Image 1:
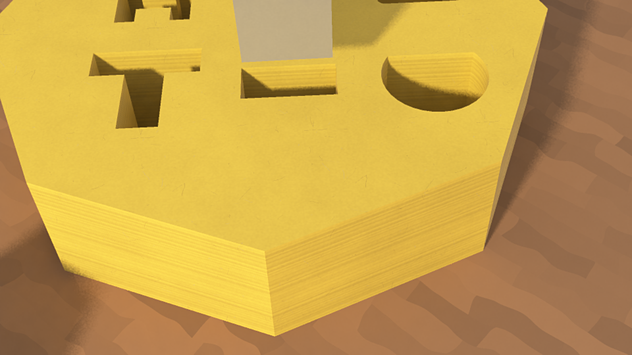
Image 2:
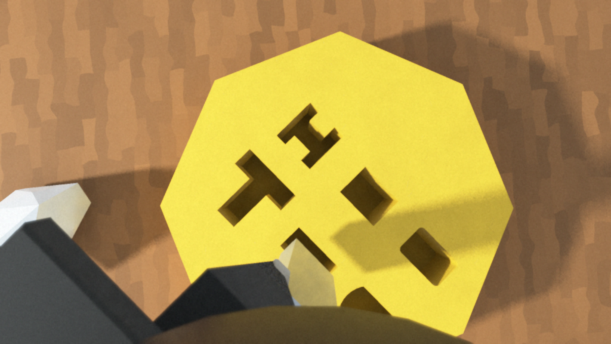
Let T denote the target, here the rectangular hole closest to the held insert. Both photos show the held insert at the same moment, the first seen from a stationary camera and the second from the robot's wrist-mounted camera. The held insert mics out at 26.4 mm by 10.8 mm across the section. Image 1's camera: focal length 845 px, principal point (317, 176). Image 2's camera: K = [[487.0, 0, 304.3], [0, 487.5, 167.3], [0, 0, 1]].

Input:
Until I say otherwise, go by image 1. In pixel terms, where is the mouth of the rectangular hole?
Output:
(288, 80)
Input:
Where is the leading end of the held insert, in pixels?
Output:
(287, 49)
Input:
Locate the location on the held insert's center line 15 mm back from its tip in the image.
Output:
(283, 11)
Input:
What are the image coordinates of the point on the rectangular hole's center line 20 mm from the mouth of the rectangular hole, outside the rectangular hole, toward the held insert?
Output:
(285, 29)
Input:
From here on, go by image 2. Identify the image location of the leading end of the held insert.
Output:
(307, 264)
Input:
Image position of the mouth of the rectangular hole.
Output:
(309, 256)
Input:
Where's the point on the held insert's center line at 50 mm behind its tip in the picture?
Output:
(304, 290)
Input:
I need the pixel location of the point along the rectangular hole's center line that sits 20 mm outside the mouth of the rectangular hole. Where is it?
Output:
(310, 262)
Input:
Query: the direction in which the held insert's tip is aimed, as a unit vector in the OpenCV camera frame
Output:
[0.03, -0.01, 1.00]
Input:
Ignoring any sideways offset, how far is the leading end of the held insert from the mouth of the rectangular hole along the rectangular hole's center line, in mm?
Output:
14.5 mm
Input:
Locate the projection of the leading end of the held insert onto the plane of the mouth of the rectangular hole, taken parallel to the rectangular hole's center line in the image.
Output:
(306, 259)
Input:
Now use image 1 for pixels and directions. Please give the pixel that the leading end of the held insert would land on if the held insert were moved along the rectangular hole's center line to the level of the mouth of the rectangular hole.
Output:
(289, 85)
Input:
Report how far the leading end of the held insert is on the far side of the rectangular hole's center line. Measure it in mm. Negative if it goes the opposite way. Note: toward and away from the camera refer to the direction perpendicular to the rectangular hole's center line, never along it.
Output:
-2.3
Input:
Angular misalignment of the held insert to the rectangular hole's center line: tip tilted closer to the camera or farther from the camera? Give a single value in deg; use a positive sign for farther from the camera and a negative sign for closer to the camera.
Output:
4
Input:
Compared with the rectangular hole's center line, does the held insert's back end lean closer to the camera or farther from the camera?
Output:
Closer
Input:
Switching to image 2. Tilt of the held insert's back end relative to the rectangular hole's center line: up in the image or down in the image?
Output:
Down
